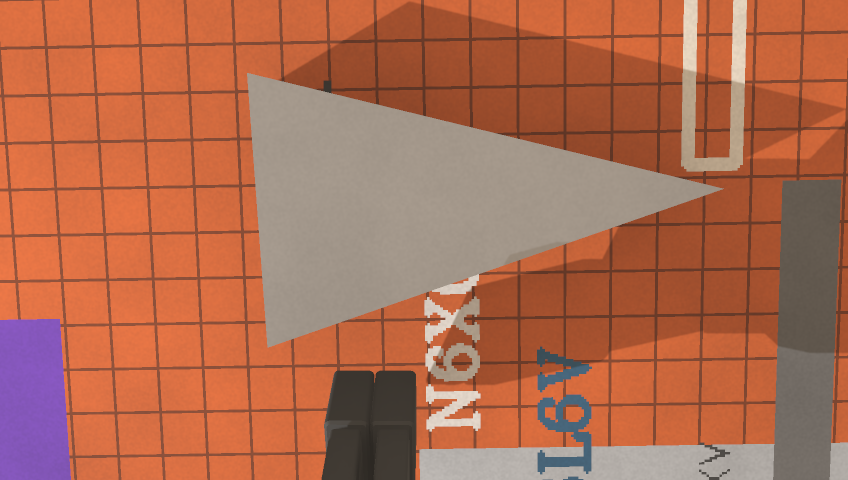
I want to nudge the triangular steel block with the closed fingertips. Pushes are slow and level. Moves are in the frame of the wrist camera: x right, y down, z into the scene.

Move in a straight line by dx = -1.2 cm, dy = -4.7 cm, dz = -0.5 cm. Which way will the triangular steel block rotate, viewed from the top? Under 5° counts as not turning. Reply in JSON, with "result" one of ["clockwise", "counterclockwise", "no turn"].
{"result": "clockwise"}
